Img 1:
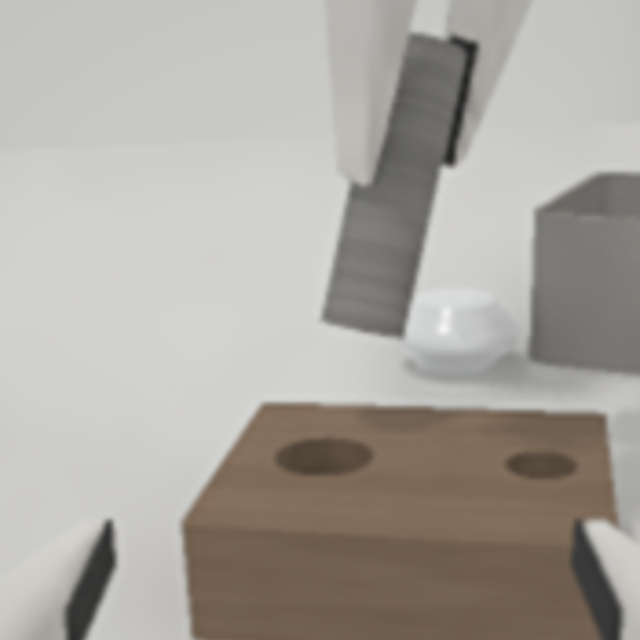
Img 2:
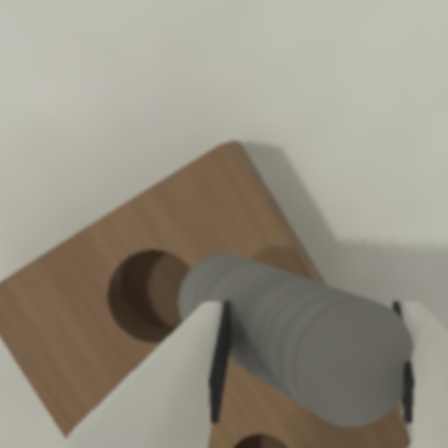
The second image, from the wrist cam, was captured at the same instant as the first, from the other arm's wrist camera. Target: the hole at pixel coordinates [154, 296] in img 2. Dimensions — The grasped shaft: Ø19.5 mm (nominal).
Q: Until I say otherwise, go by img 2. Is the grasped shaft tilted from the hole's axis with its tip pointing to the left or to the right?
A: Left
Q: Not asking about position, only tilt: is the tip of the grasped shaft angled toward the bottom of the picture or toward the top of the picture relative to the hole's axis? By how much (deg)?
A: 1° down
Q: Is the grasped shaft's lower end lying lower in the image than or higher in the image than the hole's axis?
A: Higher
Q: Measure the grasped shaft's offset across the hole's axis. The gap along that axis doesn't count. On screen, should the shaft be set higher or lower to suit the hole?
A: lower
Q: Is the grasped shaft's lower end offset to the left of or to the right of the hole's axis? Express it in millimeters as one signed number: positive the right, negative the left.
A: 18.5
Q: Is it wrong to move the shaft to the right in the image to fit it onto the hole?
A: Yes
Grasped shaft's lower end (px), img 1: (362, 330)
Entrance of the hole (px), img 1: (324, 456)
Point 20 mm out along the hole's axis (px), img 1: (321, 370)
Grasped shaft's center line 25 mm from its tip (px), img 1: (385, 221)
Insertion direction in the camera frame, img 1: [0.03, 0.92, 0.39]
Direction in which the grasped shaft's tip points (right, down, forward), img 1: [-0.21, 0.97, 0.08]
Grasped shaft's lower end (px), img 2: (223, 300)
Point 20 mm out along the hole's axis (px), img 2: (139, 313)
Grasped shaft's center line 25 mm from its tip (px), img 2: (265, 320)
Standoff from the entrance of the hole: 24.0 mm
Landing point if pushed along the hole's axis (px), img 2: (232, 281)
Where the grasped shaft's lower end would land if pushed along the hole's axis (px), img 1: (364, 428)
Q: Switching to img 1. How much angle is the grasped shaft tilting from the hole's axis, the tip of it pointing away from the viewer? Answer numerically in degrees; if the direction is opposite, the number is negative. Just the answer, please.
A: -18
